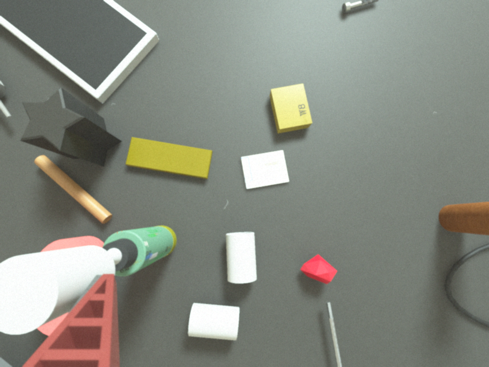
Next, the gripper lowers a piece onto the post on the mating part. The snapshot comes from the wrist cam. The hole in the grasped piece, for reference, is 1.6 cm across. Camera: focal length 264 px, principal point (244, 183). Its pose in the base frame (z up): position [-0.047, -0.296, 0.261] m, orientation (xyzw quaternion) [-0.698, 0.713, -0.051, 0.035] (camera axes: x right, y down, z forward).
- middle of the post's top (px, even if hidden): (106, 258)
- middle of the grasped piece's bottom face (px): (89, 272)
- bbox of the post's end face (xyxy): [100, 253, 111, 264]
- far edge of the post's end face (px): (101, 260)
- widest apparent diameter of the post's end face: 11 px
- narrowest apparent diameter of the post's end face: 10 px
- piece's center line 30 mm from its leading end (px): (22, 293)
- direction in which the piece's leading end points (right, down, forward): [0.00, 0.15, 0.99]
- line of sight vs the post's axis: 27°
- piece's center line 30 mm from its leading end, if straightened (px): (24, 296)
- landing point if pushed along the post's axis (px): (105, 266)

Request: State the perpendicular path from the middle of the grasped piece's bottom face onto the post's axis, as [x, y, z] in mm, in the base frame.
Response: [2.9, -0.1, 0.0]

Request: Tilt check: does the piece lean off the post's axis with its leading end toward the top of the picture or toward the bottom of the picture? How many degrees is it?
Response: down, 2°

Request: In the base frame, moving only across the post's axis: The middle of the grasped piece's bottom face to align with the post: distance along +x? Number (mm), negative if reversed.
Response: +2.9

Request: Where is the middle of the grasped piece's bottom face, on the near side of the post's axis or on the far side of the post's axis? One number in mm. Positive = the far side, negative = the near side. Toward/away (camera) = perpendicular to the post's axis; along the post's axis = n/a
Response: +1.0

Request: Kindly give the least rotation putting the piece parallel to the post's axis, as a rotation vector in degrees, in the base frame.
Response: [1, -2, 0]
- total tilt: 2°
